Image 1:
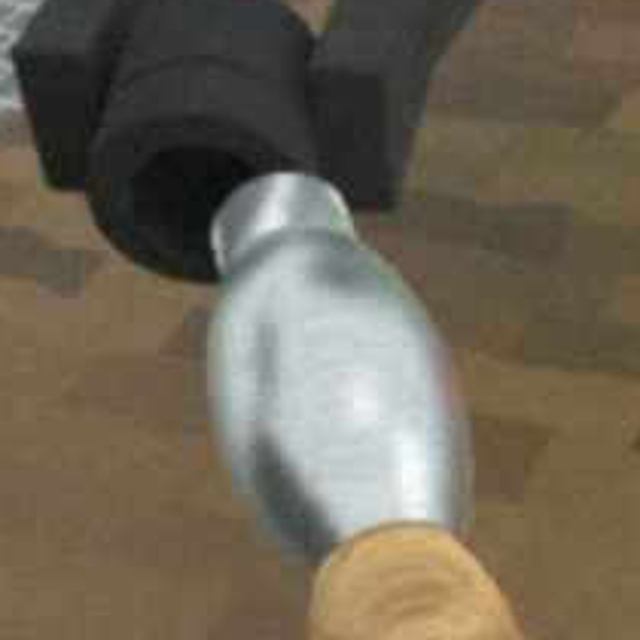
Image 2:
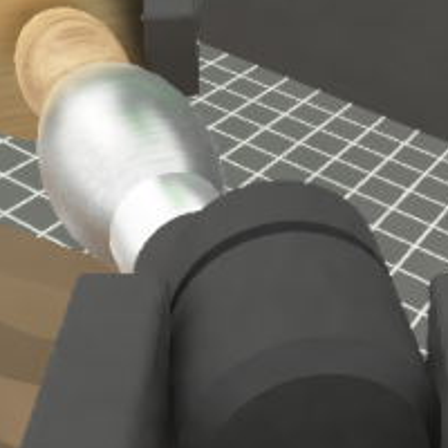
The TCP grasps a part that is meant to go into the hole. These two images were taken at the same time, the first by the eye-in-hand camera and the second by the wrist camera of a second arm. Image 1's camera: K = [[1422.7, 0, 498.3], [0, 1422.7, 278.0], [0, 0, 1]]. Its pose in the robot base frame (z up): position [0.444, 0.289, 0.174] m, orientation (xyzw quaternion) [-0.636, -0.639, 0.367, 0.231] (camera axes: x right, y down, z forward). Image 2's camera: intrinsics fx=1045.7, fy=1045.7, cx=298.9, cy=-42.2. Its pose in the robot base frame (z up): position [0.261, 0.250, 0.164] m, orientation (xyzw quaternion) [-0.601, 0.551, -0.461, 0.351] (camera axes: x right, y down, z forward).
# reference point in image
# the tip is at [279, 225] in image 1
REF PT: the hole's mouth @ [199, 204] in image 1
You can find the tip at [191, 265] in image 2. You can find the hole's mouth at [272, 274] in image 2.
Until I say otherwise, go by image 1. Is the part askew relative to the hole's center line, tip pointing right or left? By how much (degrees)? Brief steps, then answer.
Tip at [279, 225]
30 mm back along its center line: [357, 473]
If it were straight, that would be at [249, 484]
The difference has a component of 105.0 px right
At about 13.56 px/mm, that's 105.0 / 13.56 = 7.7 mm
Its back end leans asin(7.7 / 30) = 15° that way, so its tip points left
So: left, 15 deg
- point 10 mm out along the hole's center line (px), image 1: [186, 277]
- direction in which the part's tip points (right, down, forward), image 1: [-0.30, -0.64, 0.70]
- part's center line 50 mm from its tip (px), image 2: [74, 72]
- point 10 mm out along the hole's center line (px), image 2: [259, 216]
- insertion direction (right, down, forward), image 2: [0.16, 0.31, -0.94]
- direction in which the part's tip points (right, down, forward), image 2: [0.41, 0.27, -0.87]
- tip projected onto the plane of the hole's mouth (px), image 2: [193, 284]
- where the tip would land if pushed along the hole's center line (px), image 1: [281, 203]
